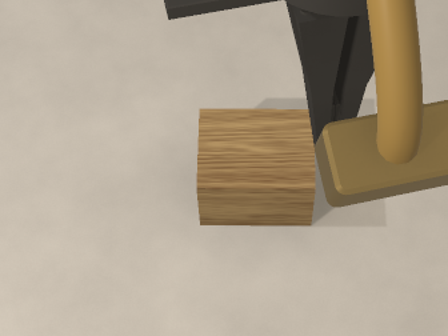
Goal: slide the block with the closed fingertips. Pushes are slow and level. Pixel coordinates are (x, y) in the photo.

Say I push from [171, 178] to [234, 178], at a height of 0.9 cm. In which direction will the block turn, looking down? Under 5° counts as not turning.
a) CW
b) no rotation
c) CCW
b
